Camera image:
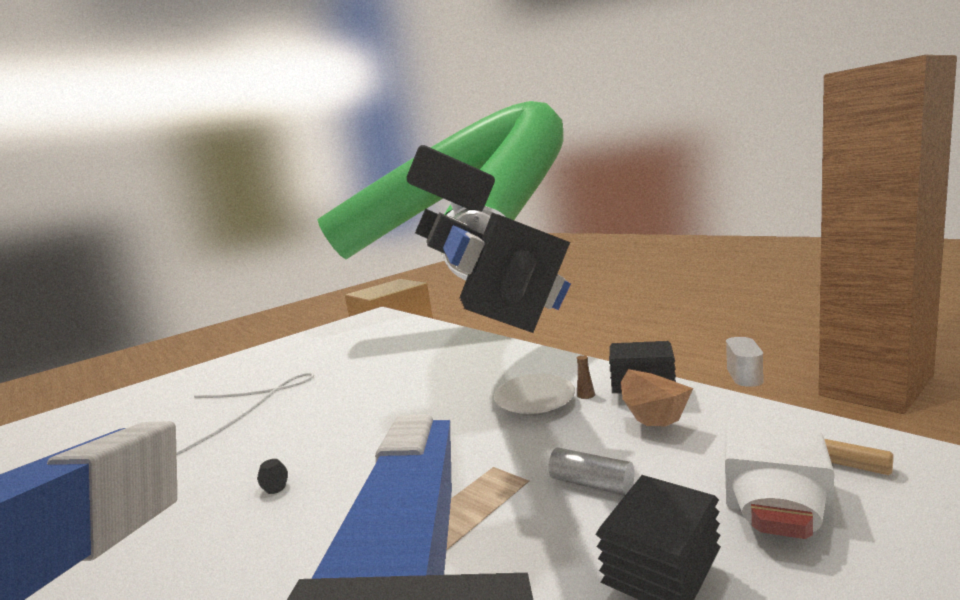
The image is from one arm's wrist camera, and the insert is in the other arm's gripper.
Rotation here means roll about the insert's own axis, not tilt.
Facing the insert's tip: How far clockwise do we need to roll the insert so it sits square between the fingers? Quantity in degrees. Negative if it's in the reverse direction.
4
